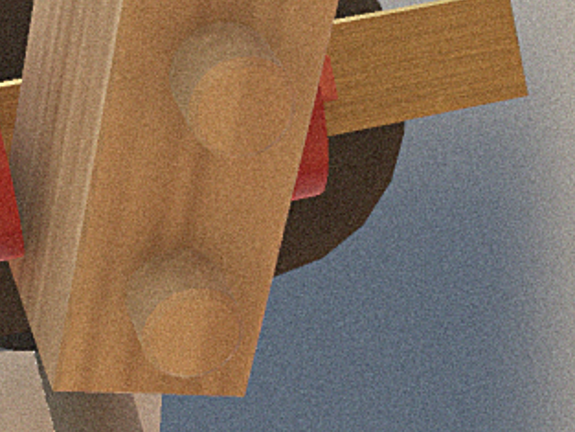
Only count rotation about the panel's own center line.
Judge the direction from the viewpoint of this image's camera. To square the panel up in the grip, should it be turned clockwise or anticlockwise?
anticlockwise

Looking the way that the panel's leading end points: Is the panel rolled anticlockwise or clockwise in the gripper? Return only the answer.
anticlockwise
